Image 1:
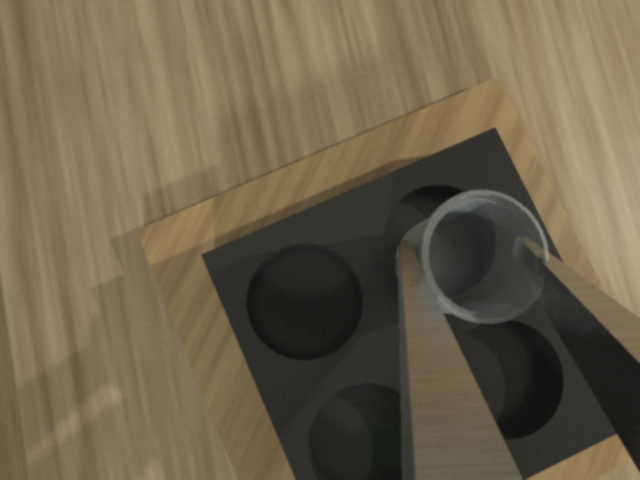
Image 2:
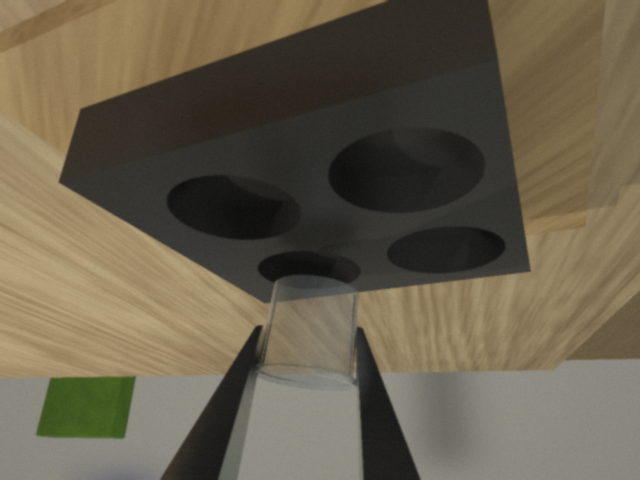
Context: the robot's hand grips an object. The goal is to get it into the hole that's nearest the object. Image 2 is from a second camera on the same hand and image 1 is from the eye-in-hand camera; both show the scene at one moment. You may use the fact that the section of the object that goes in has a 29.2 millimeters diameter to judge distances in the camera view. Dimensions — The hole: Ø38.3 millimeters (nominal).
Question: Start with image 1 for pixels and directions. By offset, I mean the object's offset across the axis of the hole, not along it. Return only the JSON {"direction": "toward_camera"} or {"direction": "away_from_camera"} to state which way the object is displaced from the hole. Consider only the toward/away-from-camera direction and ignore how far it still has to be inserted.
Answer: {"direction": "toward_camera"}
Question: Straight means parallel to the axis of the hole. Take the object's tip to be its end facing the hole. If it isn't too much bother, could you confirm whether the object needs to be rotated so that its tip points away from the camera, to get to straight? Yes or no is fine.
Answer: Yes
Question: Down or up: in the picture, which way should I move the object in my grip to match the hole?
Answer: up
